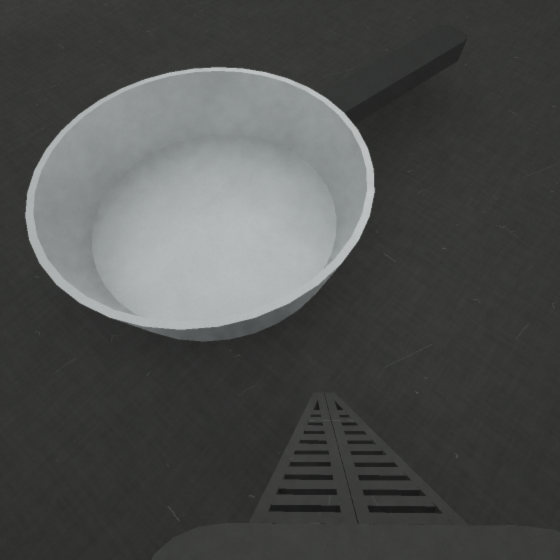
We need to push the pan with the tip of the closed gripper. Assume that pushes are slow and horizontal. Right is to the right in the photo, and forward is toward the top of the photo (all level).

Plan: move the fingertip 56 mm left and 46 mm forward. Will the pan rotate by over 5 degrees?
Yes
